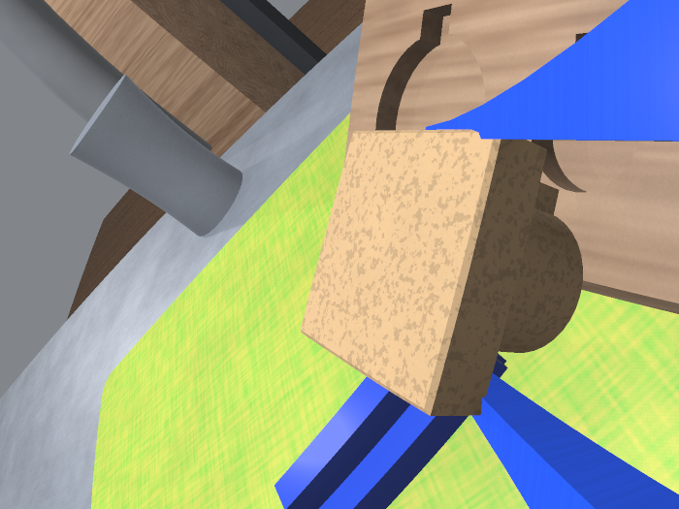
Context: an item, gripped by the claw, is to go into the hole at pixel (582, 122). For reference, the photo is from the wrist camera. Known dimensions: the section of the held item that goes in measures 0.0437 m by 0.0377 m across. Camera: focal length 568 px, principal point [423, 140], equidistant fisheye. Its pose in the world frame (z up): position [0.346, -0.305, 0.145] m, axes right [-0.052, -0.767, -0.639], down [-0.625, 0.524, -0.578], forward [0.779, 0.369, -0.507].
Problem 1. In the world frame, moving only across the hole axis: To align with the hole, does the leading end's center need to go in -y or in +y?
-y

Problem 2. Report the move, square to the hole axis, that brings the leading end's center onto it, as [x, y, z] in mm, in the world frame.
[25.5, -28.6, 20.7]

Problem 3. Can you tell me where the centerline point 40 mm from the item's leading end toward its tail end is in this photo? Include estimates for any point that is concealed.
[404, 254]

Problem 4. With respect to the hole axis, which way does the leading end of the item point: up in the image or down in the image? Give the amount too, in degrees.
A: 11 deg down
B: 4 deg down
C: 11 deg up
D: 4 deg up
A

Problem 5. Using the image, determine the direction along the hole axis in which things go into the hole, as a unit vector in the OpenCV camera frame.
[0.79, 0.12, 0.60]

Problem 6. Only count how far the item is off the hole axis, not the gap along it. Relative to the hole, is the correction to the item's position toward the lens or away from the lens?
Toward the lens

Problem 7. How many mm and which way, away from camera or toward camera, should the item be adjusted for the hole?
6 mm toward the camera.

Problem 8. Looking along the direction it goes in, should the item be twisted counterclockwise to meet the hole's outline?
No.

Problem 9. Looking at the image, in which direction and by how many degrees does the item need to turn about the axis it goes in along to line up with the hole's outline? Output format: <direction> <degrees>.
clockwise 2

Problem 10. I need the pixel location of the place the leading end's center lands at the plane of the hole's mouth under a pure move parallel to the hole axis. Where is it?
[552, 279]

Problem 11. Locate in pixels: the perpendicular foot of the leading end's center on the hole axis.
[556, 115]

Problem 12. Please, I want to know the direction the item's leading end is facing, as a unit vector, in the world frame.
[0.21, -0.22, -0.95]

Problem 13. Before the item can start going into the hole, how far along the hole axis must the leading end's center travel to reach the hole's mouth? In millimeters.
11 mm

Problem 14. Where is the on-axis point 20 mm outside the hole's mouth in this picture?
[534, 110]

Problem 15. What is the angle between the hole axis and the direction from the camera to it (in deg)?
38 deg

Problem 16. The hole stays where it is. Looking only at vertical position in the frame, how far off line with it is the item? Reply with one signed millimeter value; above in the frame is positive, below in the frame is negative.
-43 mm

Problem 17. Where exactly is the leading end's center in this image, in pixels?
[525, 281]
